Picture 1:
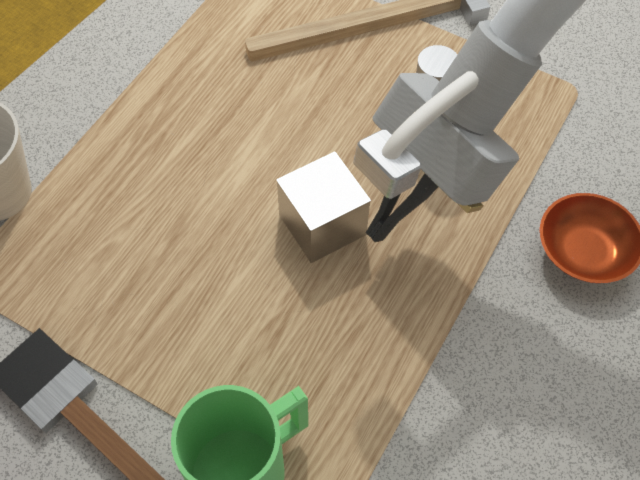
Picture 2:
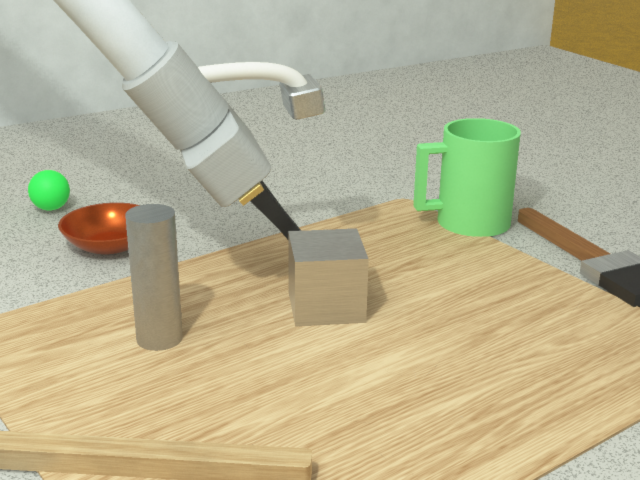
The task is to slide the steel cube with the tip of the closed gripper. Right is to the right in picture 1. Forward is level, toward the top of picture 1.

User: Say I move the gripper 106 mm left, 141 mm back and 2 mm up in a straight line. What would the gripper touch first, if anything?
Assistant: Nothing
